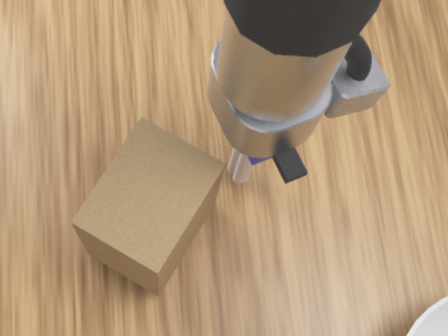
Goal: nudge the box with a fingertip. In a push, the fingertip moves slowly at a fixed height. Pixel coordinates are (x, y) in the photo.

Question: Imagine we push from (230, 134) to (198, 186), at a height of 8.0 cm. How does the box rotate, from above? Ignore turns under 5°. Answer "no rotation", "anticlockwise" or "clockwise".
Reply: clockwise
